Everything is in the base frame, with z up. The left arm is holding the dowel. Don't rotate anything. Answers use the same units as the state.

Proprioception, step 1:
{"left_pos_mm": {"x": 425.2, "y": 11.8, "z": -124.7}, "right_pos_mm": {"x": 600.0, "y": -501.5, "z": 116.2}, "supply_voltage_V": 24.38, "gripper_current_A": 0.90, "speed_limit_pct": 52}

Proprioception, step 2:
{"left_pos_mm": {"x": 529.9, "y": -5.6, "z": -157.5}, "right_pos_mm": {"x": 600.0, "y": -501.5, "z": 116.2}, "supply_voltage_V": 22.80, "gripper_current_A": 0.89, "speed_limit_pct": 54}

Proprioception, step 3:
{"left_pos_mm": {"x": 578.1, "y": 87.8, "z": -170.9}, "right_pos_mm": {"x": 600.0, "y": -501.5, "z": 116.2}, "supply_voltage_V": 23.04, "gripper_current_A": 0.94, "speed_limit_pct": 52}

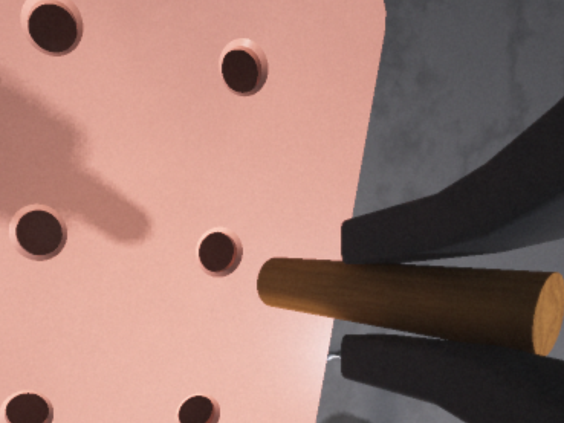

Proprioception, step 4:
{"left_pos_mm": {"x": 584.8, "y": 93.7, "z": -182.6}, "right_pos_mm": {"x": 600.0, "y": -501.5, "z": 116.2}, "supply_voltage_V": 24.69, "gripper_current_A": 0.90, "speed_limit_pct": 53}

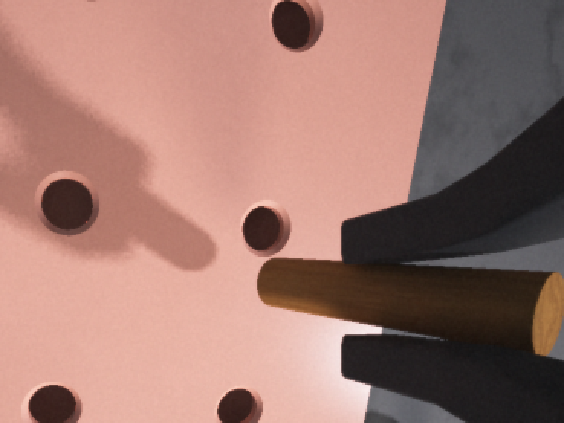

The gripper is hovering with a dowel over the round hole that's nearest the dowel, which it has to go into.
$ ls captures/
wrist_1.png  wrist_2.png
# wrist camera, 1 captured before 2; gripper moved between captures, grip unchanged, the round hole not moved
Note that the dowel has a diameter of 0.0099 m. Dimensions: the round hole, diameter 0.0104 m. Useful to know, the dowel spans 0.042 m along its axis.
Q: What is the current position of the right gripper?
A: {"x": 600.0, "y": -501.5, "z": 116.2}
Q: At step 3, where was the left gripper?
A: {"x": 578.1, "y": 87.8, "z": -170.9}
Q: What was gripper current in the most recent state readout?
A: 0.90 A
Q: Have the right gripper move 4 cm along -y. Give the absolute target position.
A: {"x": 600.0, "y": -541.5, "z": 116.2}
